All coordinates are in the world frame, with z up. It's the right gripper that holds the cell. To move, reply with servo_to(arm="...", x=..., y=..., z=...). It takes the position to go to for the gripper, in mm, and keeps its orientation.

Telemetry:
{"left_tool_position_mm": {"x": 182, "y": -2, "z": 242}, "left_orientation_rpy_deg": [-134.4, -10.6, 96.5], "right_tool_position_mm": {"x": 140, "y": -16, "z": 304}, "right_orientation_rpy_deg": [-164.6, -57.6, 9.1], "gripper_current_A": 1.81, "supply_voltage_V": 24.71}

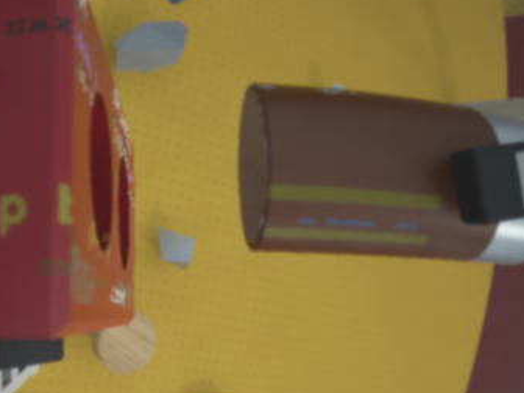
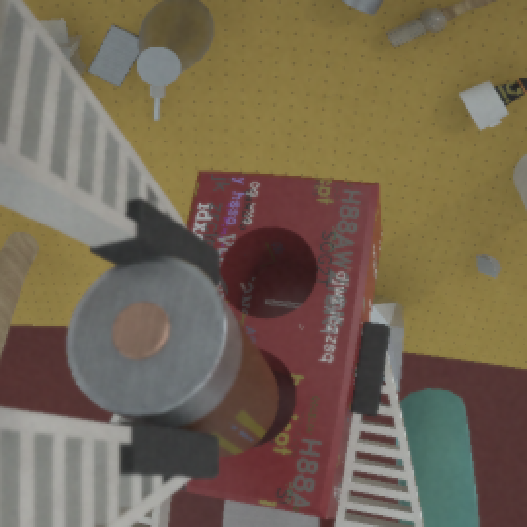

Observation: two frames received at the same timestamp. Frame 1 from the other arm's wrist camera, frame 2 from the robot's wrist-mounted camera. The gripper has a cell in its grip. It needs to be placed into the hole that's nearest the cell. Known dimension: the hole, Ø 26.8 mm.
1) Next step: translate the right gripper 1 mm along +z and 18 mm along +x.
servo_to(arm="right", x=158, y=-16, z=305)
